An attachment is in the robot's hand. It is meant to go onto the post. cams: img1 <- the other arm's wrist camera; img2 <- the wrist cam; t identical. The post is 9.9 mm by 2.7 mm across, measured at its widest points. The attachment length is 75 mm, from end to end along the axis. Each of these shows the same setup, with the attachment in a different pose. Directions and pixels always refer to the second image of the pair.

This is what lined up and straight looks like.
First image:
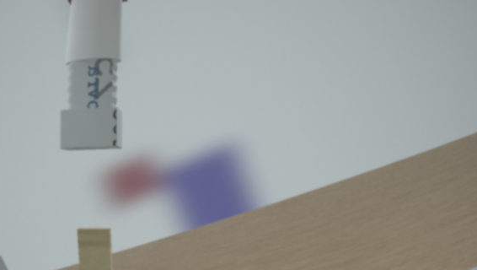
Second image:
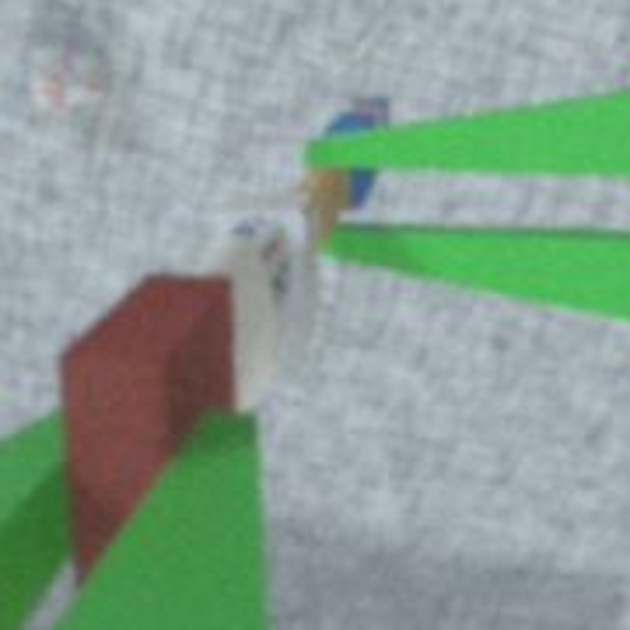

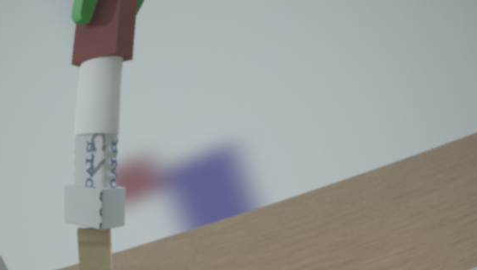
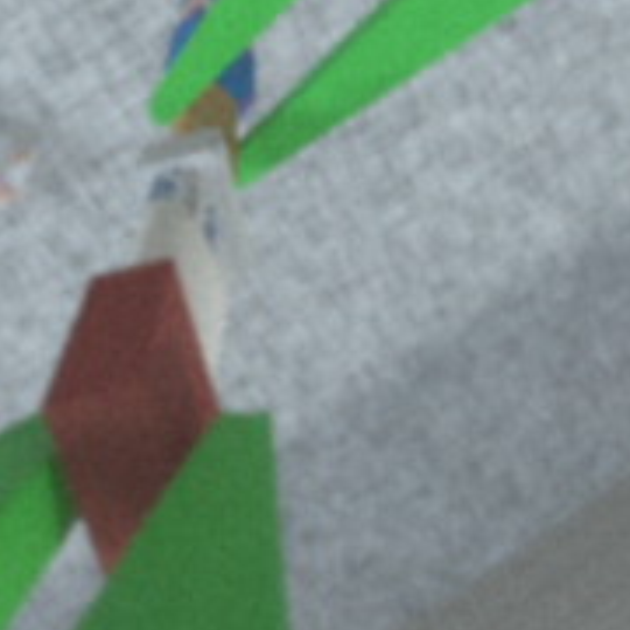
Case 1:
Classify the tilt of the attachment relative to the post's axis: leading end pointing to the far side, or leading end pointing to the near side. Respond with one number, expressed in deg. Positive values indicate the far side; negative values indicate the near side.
1.9

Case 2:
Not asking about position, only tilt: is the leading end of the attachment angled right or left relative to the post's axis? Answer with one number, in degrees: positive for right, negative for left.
2.2

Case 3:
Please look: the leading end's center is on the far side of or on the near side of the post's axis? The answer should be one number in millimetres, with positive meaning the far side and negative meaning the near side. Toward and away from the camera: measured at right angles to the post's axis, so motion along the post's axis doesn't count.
0

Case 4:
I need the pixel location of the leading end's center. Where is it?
(198, 202)

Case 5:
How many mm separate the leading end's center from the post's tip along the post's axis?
1 mm

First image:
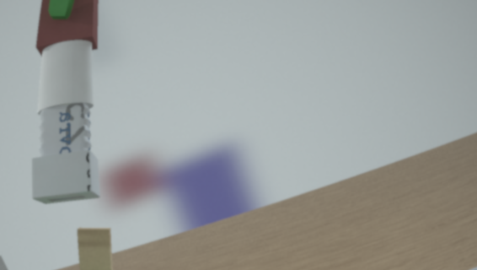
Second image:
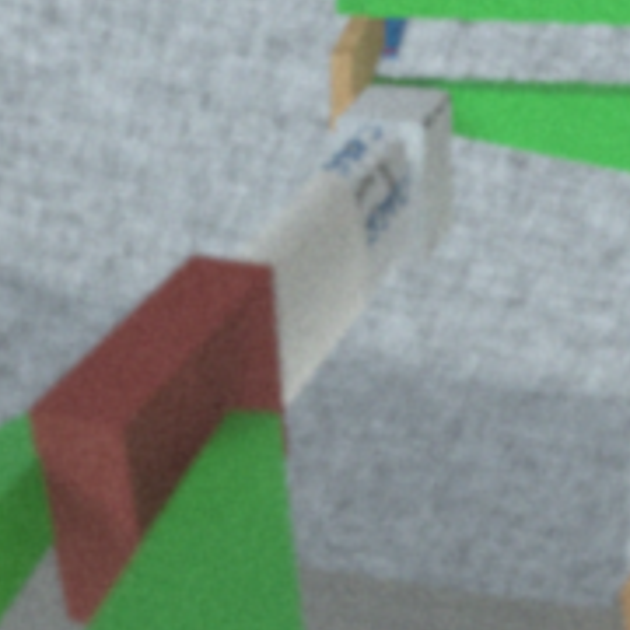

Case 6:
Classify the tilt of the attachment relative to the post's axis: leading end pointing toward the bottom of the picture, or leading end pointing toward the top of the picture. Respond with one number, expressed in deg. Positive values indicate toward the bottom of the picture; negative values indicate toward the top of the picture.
-5.3

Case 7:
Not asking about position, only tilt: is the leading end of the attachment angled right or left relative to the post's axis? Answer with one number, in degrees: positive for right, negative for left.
14.5

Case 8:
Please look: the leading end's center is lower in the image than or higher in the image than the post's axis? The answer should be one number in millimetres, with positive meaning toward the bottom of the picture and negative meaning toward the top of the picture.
5

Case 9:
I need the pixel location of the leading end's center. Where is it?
(412, 156)

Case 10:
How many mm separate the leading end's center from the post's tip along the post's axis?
10 mm

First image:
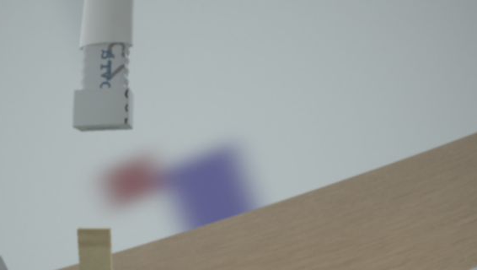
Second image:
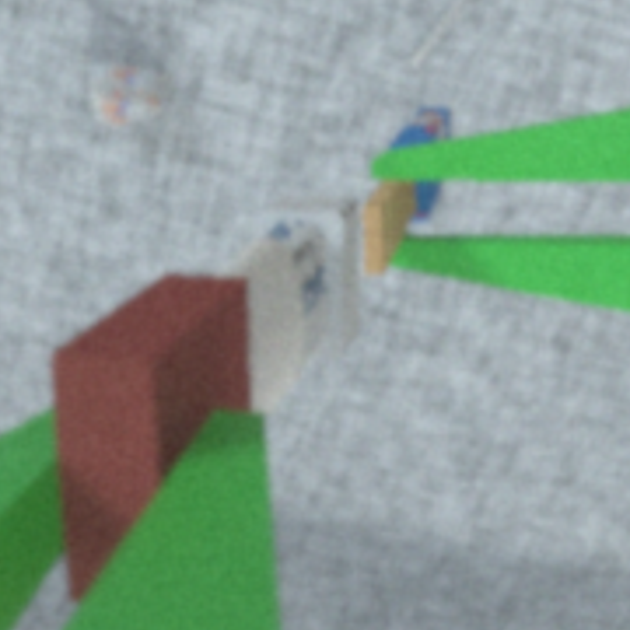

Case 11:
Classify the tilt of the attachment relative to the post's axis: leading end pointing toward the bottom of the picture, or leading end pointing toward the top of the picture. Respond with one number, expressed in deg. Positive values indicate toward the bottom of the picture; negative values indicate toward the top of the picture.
0.0

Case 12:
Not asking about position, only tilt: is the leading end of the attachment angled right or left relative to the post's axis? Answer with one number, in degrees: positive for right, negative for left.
2.4

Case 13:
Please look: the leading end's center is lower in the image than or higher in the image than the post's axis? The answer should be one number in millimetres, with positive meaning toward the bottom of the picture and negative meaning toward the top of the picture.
-3

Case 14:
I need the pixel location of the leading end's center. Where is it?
(319, 265)

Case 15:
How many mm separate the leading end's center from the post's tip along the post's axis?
30 mm

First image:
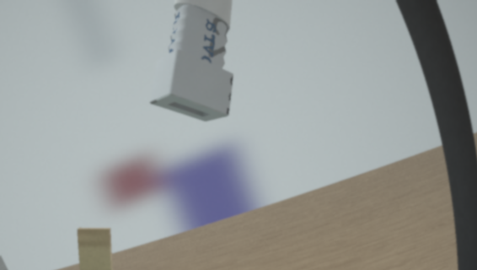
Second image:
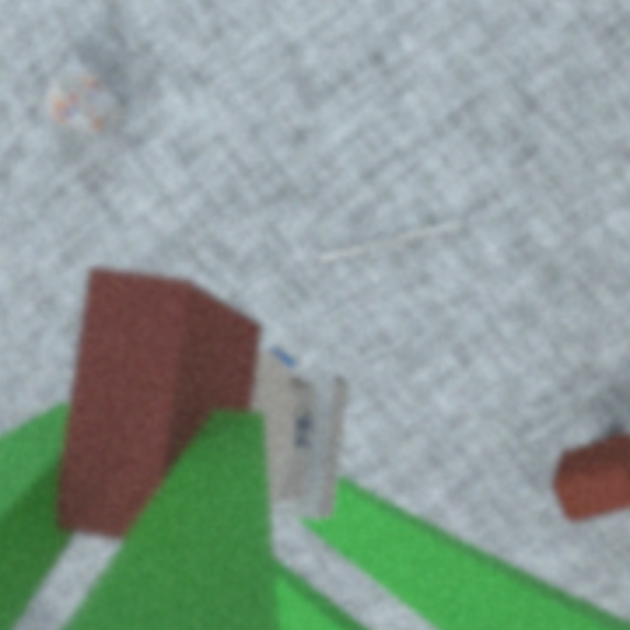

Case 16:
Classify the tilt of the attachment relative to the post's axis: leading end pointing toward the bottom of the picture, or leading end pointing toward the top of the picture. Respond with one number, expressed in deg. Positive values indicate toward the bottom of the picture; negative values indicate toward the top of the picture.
11.8

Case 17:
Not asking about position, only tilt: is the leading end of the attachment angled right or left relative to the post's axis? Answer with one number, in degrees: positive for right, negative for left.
1.2

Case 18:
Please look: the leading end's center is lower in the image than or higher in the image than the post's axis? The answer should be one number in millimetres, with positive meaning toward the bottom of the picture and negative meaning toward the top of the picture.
-12

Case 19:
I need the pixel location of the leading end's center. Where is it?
(301, 443)

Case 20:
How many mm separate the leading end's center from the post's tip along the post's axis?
32 mm

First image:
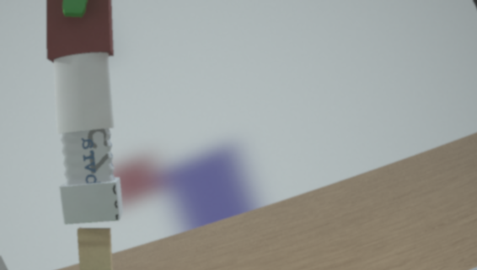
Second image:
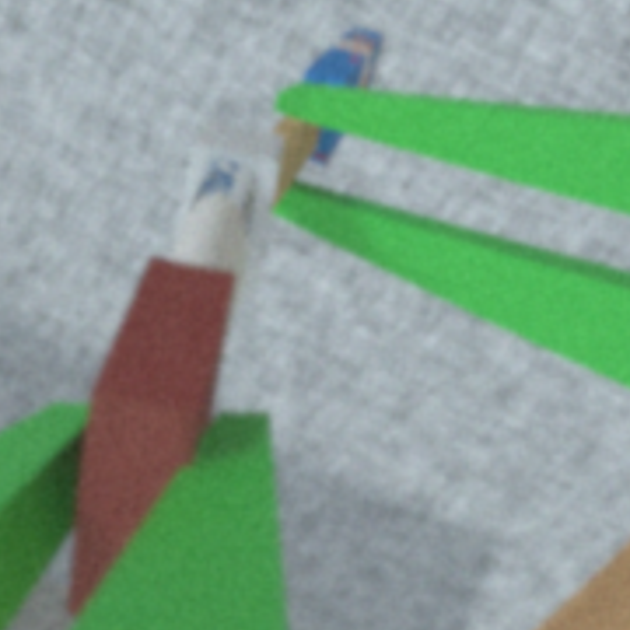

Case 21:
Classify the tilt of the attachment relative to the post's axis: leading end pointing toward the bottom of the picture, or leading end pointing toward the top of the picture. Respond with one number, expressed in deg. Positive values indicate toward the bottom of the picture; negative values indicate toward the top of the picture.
-4.7

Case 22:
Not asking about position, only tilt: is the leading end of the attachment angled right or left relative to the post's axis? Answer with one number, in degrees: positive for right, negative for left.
-5.2

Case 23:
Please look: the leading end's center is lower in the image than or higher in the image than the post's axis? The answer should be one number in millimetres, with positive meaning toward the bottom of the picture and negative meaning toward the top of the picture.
0

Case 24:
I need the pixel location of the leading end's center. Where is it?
(233, 194)

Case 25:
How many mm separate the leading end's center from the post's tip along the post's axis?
3 mm
